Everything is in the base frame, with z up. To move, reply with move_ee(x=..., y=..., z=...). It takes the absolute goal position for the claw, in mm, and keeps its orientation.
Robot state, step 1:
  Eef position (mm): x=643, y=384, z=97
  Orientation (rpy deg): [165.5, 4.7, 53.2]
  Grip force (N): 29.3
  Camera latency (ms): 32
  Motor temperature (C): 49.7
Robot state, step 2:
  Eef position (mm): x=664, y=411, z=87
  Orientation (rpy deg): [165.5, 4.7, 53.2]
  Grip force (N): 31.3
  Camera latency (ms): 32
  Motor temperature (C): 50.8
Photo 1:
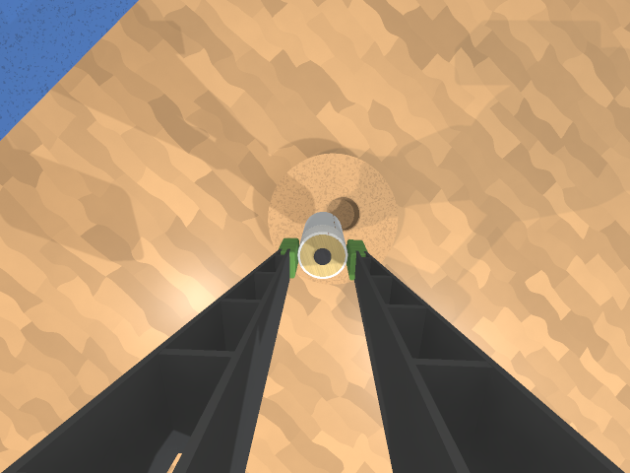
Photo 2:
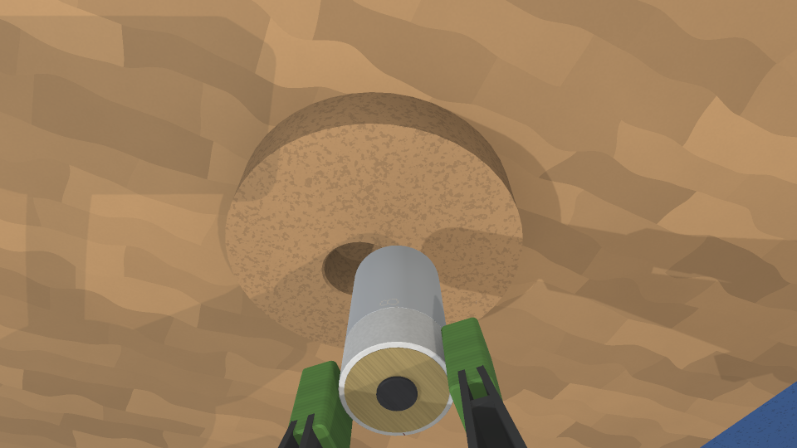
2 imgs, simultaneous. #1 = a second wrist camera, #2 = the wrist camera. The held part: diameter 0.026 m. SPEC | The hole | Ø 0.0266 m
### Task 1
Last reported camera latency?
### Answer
32 ms

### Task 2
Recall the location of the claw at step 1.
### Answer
x=643, y=384, z=97
